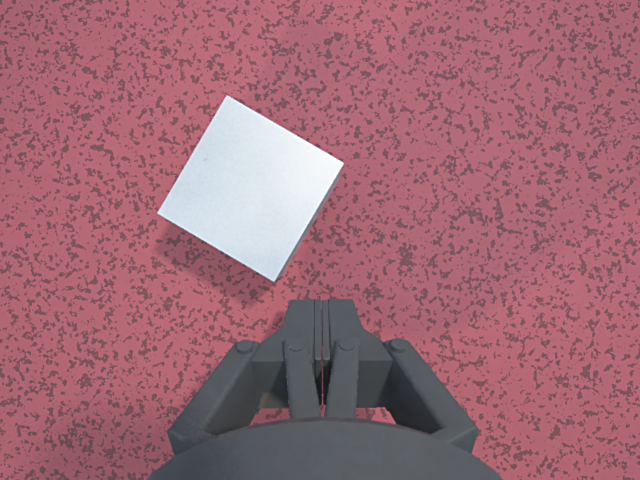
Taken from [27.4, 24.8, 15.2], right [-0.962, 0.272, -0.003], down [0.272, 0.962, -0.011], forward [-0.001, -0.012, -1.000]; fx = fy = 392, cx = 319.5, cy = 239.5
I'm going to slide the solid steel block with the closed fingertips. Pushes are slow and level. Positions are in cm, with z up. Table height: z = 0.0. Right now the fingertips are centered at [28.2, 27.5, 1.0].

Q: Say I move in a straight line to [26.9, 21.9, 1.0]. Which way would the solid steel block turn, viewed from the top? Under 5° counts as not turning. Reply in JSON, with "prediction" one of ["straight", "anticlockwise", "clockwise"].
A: {"prediction": "anticlockwise"}

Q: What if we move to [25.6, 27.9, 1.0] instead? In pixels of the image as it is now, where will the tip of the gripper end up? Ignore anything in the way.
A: [392, 314]

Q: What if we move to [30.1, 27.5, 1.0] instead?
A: [270, 336]

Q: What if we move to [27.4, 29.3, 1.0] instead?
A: [357, 364]

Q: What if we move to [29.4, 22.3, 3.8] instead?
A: [232, 180]
